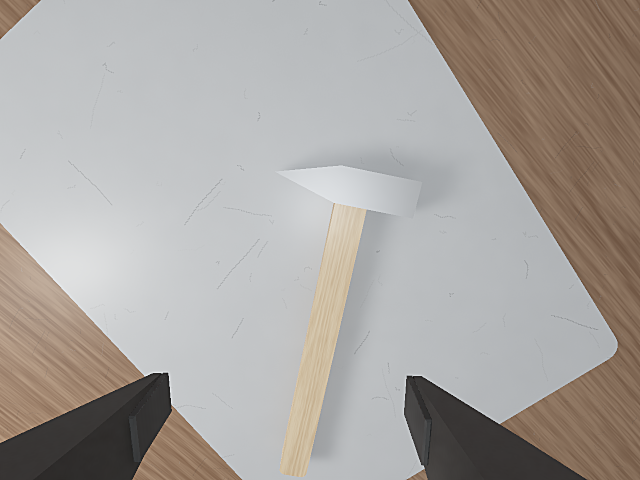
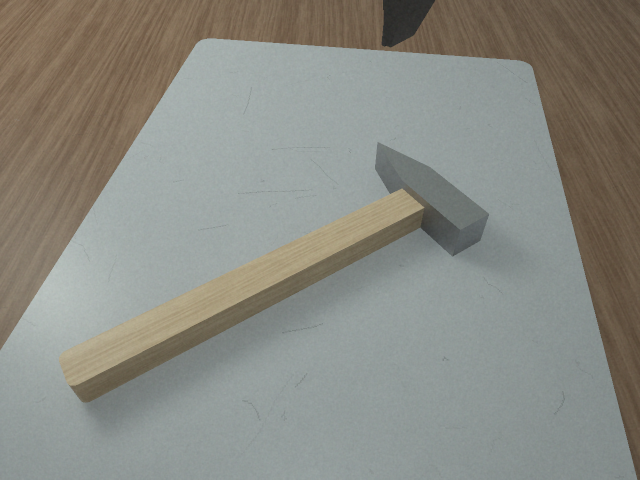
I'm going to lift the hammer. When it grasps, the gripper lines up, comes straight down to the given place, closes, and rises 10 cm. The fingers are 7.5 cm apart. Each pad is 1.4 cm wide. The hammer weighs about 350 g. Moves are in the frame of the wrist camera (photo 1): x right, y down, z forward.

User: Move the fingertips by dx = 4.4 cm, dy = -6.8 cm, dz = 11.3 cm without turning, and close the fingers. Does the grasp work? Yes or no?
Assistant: Yes

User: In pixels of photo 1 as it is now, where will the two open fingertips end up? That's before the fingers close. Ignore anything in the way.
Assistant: (314, 210) and (428, 211)

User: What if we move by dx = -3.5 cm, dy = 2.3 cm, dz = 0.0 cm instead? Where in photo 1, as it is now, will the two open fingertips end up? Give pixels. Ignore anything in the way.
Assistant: (63, 464) and (297, 467)

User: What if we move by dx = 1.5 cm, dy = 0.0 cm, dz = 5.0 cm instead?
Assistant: (249, 343) and (409, 345)
